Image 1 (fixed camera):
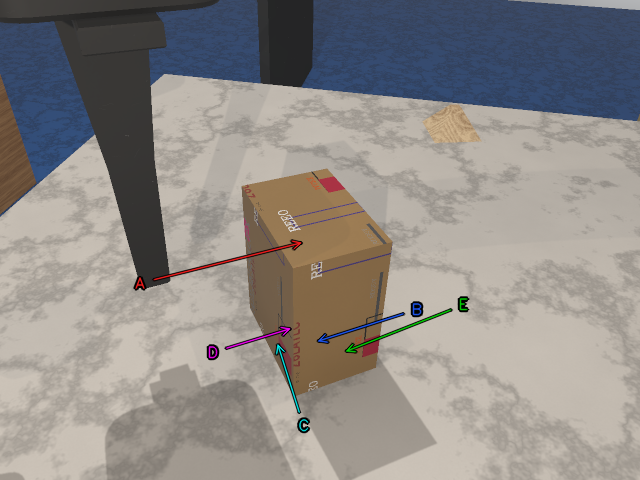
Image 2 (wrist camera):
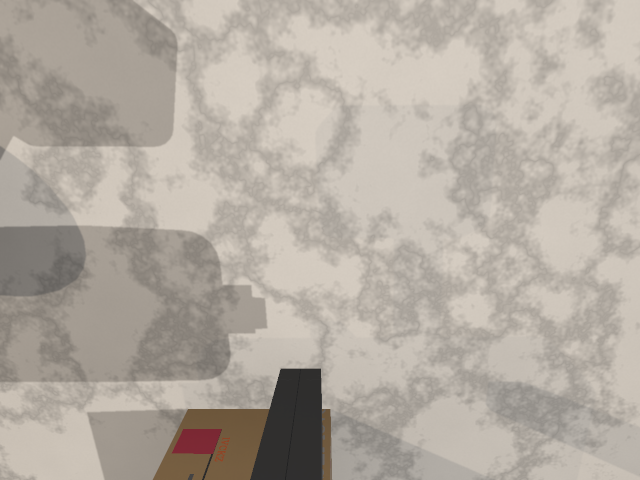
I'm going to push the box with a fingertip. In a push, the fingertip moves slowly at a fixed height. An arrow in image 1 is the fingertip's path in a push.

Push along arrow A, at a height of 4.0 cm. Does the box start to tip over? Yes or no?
No
